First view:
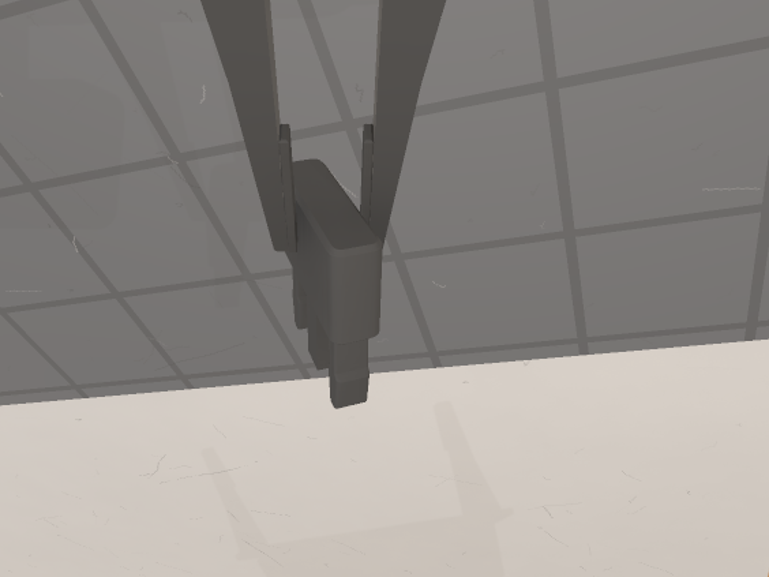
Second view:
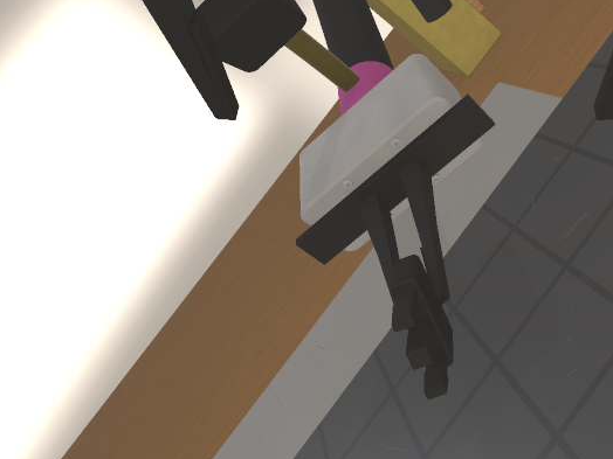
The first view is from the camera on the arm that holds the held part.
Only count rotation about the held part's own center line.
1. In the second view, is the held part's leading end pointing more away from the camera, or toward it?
toward

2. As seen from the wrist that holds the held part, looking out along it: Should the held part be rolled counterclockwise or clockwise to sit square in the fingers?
clockwise
